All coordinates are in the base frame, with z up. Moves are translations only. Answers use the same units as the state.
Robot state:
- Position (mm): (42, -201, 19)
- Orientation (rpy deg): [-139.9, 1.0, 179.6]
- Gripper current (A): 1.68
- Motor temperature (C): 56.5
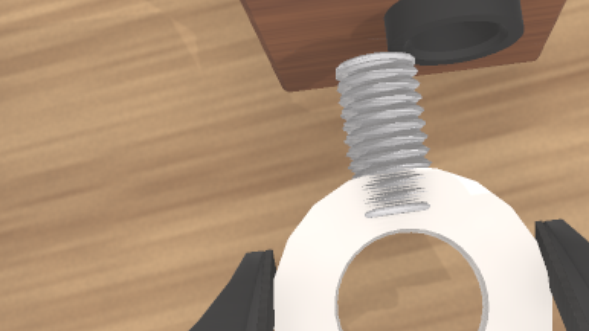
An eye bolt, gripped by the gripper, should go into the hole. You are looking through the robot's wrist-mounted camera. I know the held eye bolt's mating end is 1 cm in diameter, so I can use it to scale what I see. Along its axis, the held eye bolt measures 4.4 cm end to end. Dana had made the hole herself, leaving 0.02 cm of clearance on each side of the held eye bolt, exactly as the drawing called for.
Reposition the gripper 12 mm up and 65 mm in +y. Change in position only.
(0, 65, 12)
